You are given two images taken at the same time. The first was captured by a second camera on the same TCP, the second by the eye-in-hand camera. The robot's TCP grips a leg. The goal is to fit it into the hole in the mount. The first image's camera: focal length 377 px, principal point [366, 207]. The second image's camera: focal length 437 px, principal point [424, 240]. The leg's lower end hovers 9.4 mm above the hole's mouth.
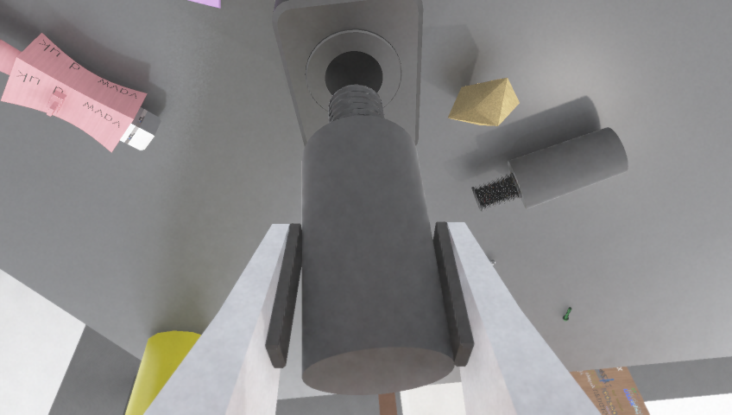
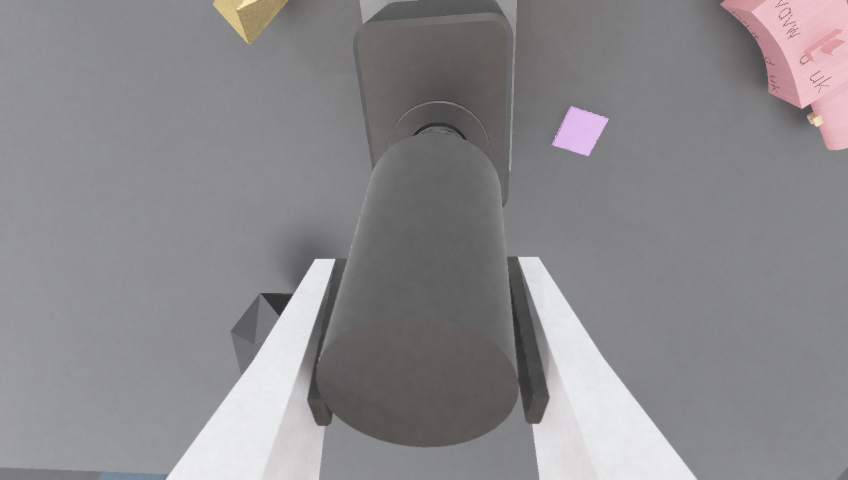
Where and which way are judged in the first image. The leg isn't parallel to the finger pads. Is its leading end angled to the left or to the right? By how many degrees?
4° left
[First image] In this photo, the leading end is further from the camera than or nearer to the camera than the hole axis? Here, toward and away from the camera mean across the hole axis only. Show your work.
The first image: leading end at [355, 107], hole at [354, 78]
The second image: leading end at [438, 154], hole at [438, 151]
Let g be the gap along the axis, d the offset away from the first image's camera, and s the offset to the right in the first image
s ≈ -0.5 mm
In the first image it looks 7.7 mm out along the axis: 0.52 g + 0.86 d = 7.7
In the second image it looks 0.6 mm out along the axis: 0.39 g - 0.91 d + 0.13 s = 0.6
Solving: g = 9.4 mm, d = 3.3 mm
=> Further
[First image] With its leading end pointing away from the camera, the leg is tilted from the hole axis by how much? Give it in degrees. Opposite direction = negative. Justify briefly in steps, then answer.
If it were straight, the leg would be seen about 35° from end-on
It's seen about 35° from end-on
Its tail end leans 35 - 35 = 0°
=> 0
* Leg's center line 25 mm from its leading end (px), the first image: [360, 167]
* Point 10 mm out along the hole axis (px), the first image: [356, 98]
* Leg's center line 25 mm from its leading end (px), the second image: [434, 199]
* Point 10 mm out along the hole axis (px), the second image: [437, 166]
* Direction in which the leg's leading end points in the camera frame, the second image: [0.06, -0.56, 0.83]
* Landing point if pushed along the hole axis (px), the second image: [439, 140]
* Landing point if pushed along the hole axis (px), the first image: [353, 89]
